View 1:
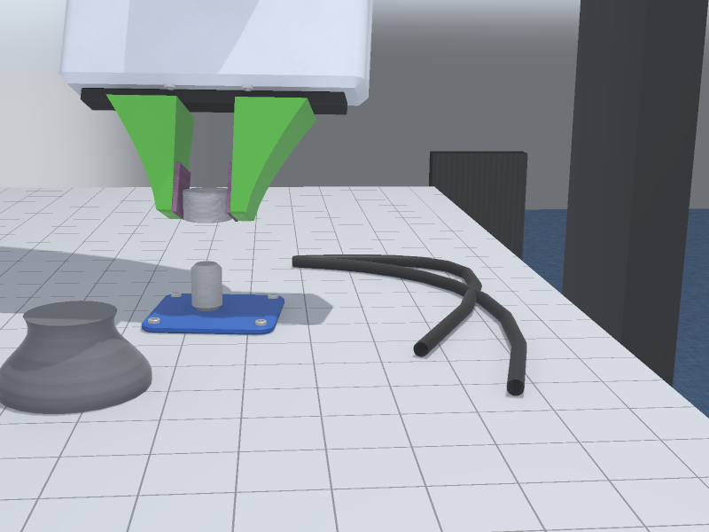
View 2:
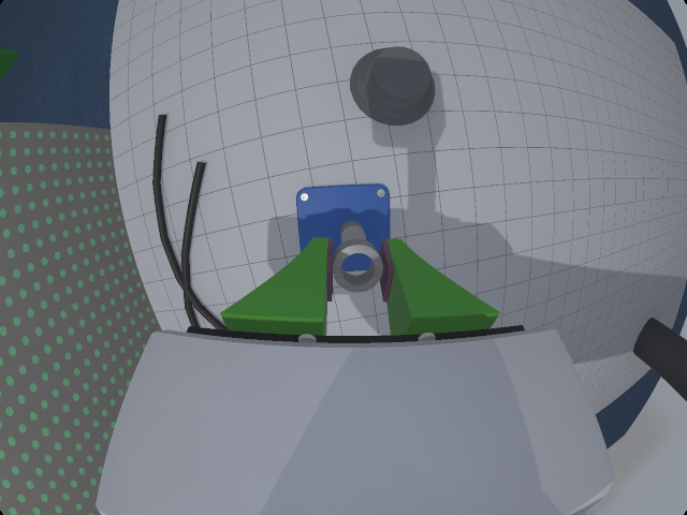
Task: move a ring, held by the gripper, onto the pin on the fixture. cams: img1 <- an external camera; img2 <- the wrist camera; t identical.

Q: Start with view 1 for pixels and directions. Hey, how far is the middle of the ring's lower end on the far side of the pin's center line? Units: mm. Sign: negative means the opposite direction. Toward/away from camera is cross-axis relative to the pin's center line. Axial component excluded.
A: +6.1
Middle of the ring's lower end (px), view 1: (208, 218)
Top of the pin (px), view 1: (206, 263)
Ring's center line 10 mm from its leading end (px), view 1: (207, 196)
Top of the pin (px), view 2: (353, 238)
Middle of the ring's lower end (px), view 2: (356, 260)
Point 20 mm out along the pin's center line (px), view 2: (356, 248)
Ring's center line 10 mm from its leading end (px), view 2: (357, 267)
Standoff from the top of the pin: 18.7 mm
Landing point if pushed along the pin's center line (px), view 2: (353, 250)
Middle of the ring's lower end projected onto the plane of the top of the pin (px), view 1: (209, 260)
